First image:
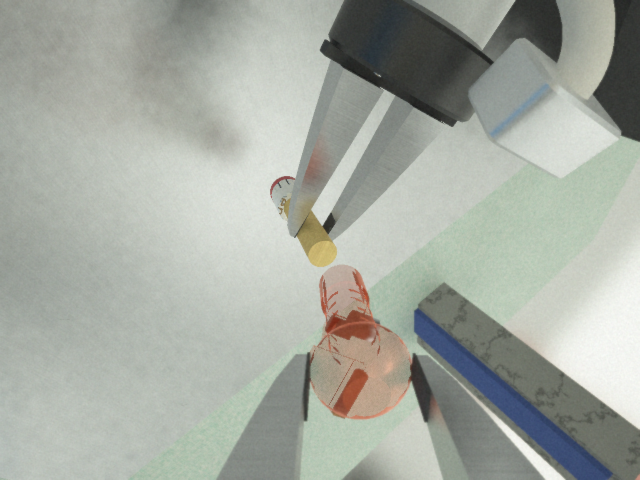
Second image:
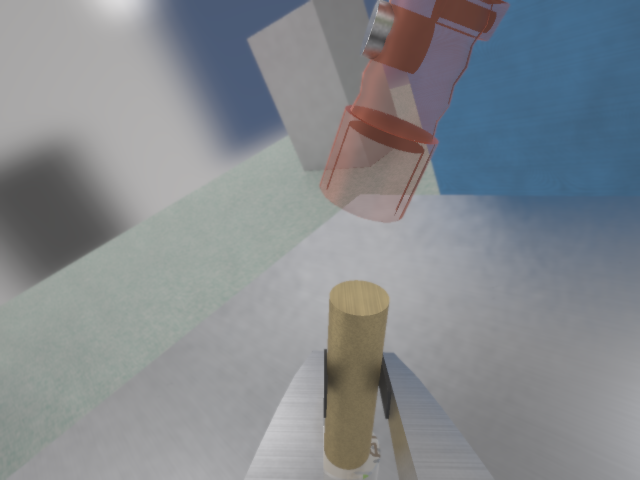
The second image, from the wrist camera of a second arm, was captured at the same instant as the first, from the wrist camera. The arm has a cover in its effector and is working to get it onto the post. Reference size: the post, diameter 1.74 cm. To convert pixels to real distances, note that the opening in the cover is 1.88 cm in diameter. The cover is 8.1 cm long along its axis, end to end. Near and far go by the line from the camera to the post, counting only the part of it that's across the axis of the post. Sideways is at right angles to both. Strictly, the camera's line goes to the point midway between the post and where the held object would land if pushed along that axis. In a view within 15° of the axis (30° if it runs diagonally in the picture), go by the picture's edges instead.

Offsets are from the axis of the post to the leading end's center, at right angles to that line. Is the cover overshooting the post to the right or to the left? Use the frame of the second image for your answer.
left
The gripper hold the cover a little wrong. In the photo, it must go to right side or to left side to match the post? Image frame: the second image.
Right side
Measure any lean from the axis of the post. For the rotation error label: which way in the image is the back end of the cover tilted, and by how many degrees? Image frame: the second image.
Right, 17°
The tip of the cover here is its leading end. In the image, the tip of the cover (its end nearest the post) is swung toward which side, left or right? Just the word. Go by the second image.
left
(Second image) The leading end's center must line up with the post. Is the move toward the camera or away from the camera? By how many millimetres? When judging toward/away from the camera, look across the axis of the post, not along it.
toward, 0.8 mm
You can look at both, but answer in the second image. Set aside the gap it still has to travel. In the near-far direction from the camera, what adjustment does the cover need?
Move it nearer the camera.
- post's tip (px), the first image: (322, 254)
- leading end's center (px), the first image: (341, 284)
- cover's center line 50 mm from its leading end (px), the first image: (353, 340)
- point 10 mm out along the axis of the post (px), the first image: (328, 263)
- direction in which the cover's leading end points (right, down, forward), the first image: [-0.05, -0.34, 0.94]
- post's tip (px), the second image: (359, 296)
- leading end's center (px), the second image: (361, 199)
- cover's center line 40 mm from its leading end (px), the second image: (430, 26)
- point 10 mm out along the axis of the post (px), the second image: (361, 267)
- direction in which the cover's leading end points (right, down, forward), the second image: [-0.30, 0.81, 0.50]
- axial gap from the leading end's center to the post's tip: 29.8 mm
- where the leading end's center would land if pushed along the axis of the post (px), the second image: (354, 294)
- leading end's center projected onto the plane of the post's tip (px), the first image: (324, 256)
